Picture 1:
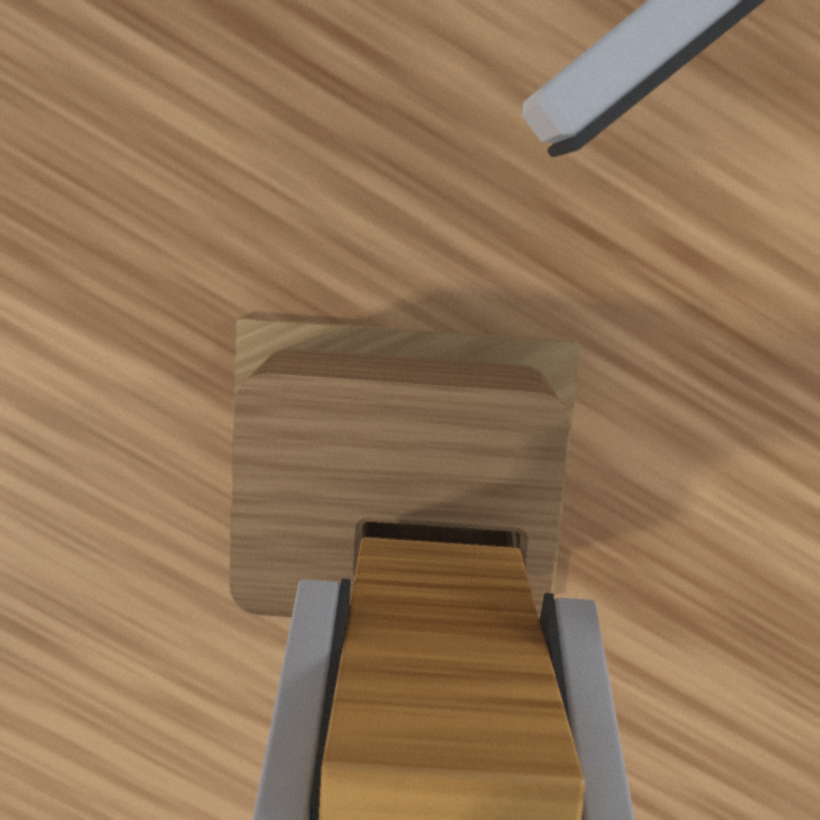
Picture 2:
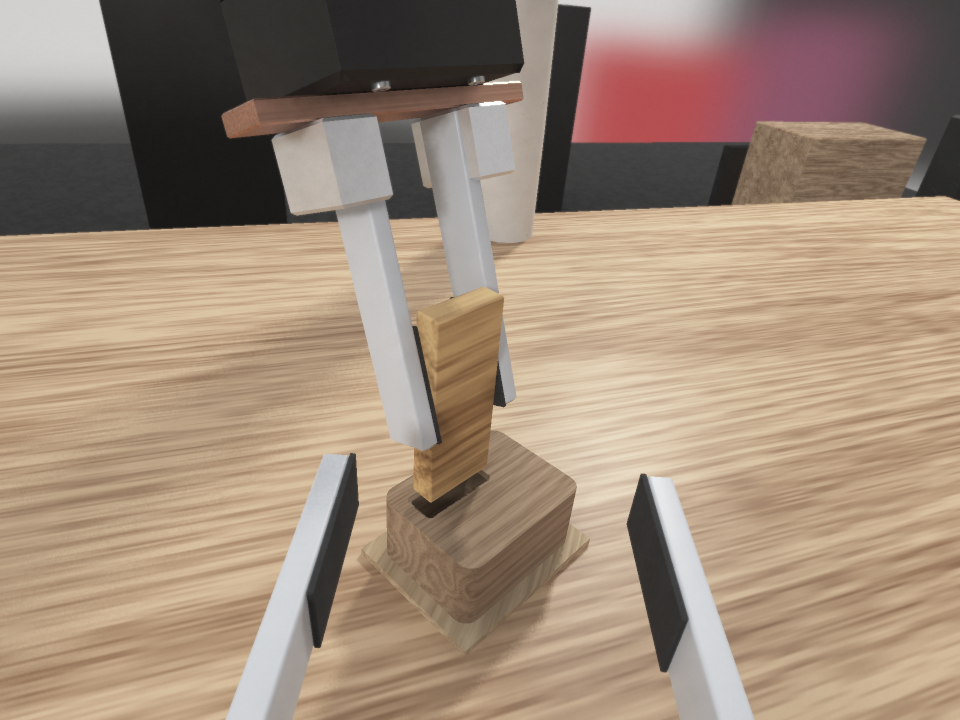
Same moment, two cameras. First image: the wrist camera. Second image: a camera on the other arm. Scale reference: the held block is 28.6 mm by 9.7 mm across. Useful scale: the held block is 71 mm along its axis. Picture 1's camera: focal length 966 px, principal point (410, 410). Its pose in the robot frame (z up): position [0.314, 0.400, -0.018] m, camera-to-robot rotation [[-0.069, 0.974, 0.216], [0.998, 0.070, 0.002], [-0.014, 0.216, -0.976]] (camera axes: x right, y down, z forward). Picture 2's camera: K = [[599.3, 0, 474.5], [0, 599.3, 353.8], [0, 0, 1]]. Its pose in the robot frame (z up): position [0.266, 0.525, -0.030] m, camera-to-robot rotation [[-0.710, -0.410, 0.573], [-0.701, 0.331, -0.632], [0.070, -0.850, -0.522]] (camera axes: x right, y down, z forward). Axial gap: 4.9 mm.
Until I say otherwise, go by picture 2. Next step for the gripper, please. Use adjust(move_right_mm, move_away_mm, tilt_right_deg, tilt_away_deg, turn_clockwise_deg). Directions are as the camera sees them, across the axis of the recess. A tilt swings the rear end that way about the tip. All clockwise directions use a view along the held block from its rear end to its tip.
adjust(-0.1, -0.3, 0, 0, 0)
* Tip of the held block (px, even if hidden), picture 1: (438, 566)
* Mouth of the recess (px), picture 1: (440, 555)
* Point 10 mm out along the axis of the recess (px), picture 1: (441, 576)
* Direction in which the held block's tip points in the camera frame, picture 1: [0.01, -0.22, 0.98]
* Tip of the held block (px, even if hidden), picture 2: (451, 477)
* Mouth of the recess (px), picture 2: (450, 488)
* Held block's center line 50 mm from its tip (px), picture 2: (458, 362)
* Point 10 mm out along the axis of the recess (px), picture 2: (451, 468)
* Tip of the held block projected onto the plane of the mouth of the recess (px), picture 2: (450, 487)
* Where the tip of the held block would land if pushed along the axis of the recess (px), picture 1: (438, 556)
